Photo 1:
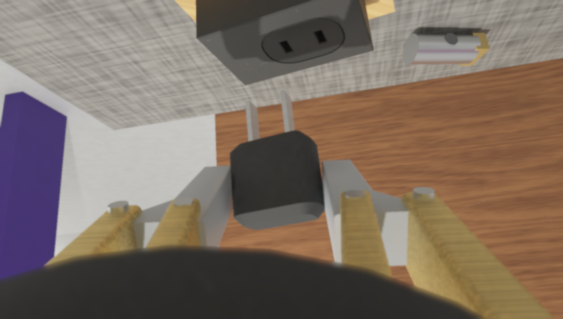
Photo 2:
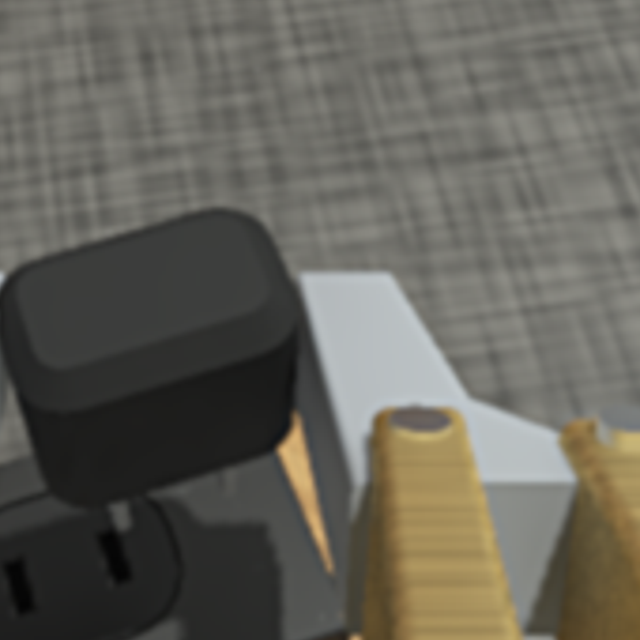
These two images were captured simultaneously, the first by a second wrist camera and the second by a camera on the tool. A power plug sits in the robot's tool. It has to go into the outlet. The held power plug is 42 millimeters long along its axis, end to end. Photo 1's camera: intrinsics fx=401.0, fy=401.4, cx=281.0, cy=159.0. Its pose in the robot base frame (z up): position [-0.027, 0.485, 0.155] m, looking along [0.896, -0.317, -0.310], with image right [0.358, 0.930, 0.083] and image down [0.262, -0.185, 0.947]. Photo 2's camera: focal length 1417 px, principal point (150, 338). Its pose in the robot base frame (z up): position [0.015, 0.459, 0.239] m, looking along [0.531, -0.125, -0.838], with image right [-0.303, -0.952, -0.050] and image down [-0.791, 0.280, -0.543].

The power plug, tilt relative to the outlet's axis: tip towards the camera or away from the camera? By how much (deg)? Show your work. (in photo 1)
Tip at (268, 99)
30 mm back along its center line: (276, 184)
If it were straight, that would be at (275, 185)
The difference has a component of 0.7 px towards the camera
At about 0.82 px/mm, that's 0.7 / 0.82 = 0.9 mm
Its tail end leans asin(0.9 / 30) = 2° that way, so its tip points away from the camera
=> Away, 2°
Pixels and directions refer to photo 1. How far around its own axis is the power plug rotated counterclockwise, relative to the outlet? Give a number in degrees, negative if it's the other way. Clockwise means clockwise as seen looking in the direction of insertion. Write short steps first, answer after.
Across its tip, its midline runs from (249, 104) to (287, 93)
Matched to the outlet, that would run from (249, 104) to (287, 93)
So it's rolled about 0°
=> 0
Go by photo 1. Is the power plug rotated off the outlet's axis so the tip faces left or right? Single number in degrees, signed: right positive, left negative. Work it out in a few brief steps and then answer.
Tip at (268, 99)
30 mm back along its center line: (276, 184)
If it were straight, that would be at (275, 185)
The difference has a component of 2.2 px right
At about 3.18 px/mm, that's 2.2 / 3.18 = 0.7 mm
Its tail end leans asin(0.7 / 30) = 1° that way, so its tip points left
=> -1
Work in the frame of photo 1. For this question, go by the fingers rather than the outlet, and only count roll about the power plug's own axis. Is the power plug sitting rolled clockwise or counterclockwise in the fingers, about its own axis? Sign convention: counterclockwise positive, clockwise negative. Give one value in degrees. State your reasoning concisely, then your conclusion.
Across its tip, its midline runs from (249, 104) to (287, 93)
Square in the fingers, that would run from (247, 101) to (288, 96)
So it's rolled about 17° counterclockwise
=> 17
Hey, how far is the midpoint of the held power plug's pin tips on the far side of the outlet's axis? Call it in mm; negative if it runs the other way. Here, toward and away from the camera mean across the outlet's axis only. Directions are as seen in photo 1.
0.8
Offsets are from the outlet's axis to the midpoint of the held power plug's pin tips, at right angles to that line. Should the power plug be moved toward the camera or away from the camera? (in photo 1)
toward the camera
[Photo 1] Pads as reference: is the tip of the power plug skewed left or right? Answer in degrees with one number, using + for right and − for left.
-4
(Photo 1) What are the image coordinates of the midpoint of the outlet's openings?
(303, 42)
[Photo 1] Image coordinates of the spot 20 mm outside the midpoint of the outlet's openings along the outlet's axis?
(309, 93)
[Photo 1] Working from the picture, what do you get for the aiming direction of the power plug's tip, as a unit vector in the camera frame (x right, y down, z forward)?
[-0.10, -0.94, 0.34]
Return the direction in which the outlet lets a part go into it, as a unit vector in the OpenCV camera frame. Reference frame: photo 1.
[-0.08, -0.95, 0.31]
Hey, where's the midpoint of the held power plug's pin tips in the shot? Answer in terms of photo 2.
(170, 489)
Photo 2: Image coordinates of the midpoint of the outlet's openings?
(66, 570)
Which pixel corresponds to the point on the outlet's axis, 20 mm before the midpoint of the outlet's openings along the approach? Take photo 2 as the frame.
(49, 499)
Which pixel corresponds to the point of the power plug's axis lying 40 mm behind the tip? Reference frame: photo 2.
(143, 301)
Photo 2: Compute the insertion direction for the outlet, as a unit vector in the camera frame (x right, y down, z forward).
[0.05, 0.54, 0.84]
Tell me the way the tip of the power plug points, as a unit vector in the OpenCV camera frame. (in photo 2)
[0.07, 0.52, 0.85]
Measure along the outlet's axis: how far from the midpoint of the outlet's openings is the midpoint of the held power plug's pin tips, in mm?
20.1 mm
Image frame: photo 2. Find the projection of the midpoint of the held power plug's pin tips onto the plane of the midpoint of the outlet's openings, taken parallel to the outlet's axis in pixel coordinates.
(176, 561)
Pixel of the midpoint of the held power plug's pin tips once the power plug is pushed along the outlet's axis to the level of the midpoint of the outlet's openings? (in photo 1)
(264, 48)
